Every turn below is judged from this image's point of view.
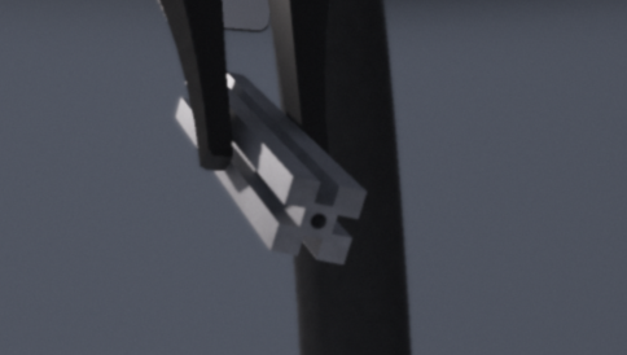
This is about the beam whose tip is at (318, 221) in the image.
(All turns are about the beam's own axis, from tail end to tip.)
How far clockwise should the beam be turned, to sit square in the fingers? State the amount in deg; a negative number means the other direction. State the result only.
-8
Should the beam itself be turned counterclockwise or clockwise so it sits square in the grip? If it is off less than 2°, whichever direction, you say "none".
Counterclockwise
